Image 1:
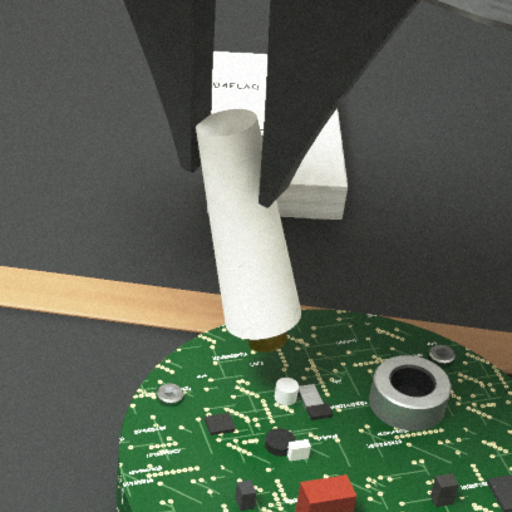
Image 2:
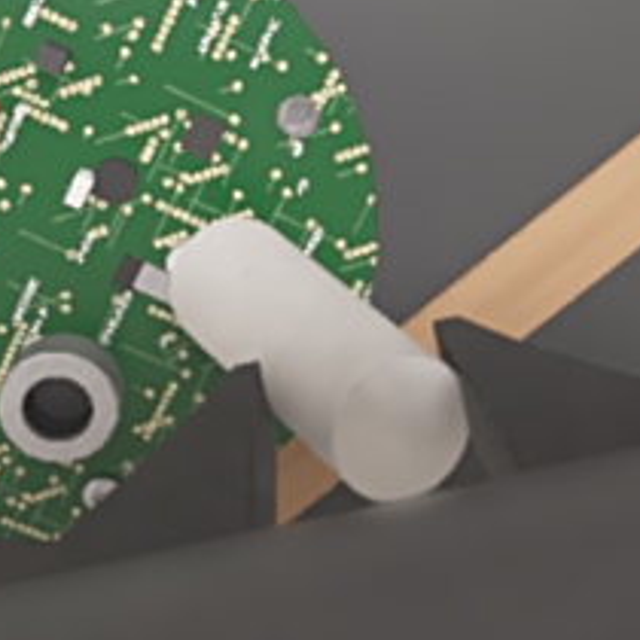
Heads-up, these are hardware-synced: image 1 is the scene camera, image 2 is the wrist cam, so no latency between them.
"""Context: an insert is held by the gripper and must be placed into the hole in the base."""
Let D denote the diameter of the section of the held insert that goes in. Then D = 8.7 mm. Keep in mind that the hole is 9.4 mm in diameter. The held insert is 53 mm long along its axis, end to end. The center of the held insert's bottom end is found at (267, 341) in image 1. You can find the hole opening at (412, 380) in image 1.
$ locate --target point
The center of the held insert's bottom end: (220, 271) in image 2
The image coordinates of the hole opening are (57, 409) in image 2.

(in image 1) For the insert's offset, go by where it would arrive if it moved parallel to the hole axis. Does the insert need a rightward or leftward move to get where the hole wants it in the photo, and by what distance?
Rightward, 32.7 mm
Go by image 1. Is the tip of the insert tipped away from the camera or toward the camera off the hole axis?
toward
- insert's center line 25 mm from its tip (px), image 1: (249, 242)
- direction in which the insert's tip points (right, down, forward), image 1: [0.21, 0.82, 0.54]
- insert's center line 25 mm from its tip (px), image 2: (286, 328)
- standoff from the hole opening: 7.6 mm
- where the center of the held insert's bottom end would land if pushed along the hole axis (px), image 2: (221, 253)
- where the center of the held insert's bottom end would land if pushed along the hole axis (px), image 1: (263, 367)
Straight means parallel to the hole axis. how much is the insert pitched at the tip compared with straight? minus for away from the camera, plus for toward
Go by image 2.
-9°
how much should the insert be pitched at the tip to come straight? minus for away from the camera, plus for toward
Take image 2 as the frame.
+9°
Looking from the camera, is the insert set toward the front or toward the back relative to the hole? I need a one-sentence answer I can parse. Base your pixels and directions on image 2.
It is set toward the front.
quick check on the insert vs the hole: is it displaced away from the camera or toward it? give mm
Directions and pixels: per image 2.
toward the camera, 28.3 mm
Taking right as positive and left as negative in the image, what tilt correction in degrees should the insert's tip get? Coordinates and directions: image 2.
16°
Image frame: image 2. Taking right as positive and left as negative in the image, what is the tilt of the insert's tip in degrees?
-16°
